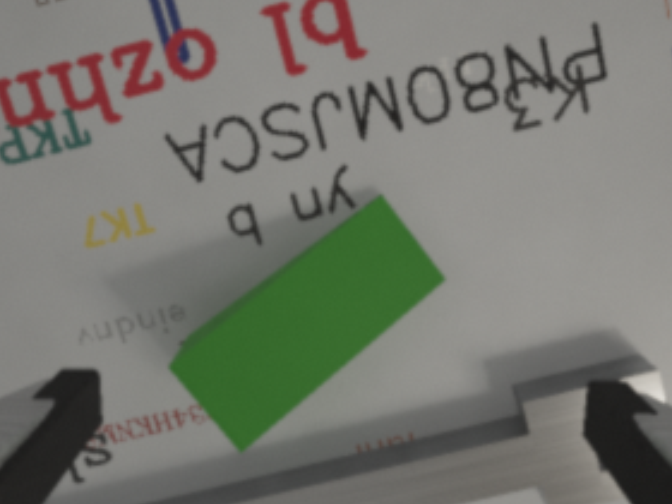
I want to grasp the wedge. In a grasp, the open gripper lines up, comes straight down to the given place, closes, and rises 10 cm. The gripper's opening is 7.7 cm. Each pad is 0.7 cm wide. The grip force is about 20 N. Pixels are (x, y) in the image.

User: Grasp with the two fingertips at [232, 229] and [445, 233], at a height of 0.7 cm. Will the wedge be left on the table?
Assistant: Yes.
